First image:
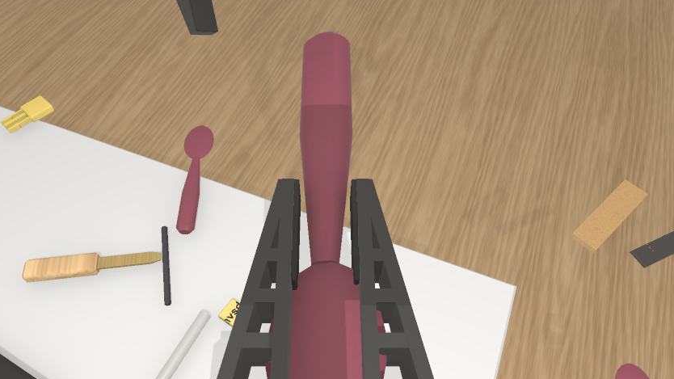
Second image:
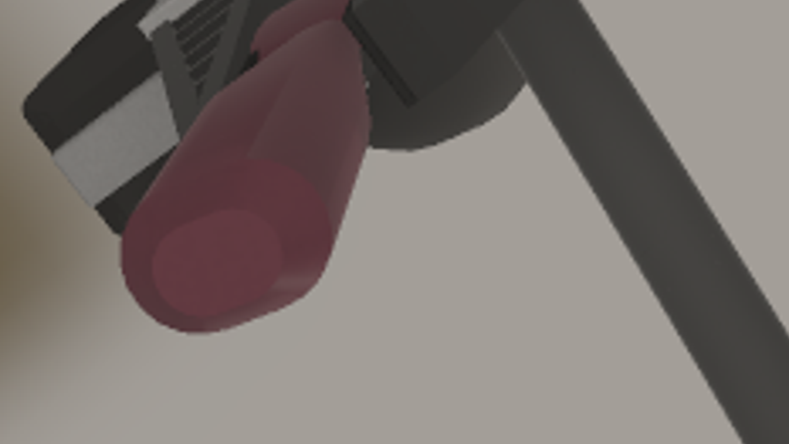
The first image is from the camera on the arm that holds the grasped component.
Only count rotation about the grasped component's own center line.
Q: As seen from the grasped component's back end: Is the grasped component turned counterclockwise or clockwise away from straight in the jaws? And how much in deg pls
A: 14.0° counterclockwise
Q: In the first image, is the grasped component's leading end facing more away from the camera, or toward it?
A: Away
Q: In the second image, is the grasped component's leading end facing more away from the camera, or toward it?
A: Toward
